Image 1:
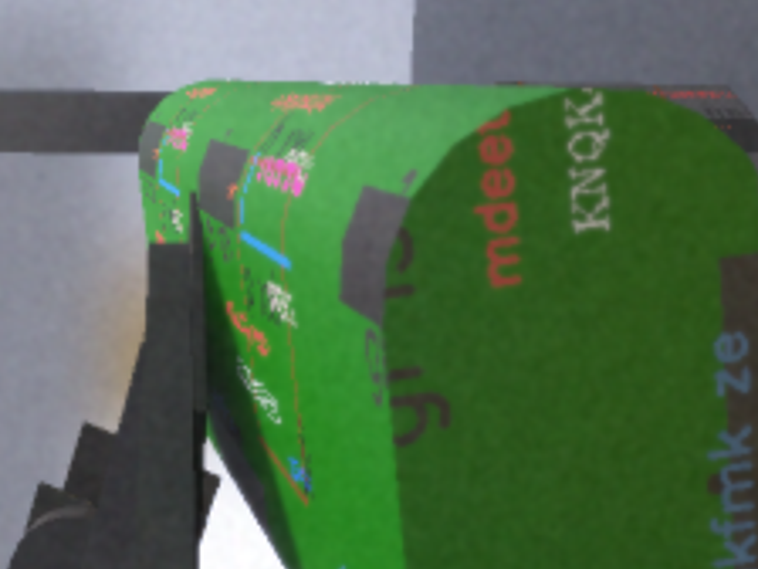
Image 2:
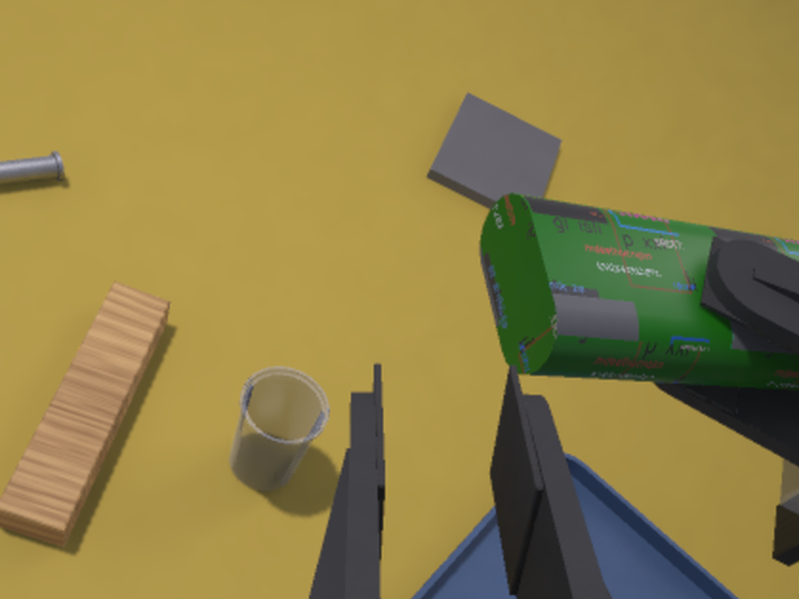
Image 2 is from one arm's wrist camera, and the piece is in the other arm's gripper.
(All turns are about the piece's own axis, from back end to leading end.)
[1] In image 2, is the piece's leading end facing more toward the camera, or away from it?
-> toward

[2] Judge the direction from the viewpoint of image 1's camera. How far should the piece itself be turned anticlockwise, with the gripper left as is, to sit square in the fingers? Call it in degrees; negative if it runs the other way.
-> -8

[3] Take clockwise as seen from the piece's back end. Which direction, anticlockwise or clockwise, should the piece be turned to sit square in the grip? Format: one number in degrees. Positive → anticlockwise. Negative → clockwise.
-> -8

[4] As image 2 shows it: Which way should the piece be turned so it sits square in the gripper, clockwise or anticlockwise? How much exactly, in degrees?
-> anticlockwise, 8°
